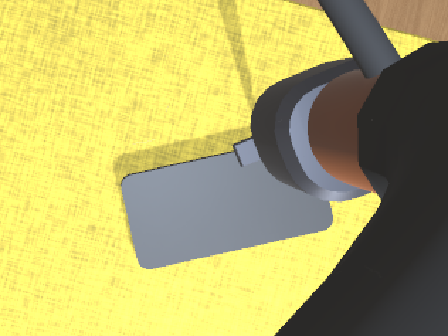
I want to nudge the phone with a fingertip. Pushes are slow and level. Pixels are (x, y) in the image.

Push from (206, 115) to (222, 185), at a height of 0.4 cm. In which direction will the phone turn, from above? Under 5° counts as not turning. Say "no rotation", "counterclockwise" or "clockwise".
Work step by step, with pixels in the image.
In the image, it goes mostly down.
The center of mass is at (225, 201).
The push's line passes through the center of mass.
Pushing down, through the center of mass, slides it with almost no turn.
Answer: no rotation
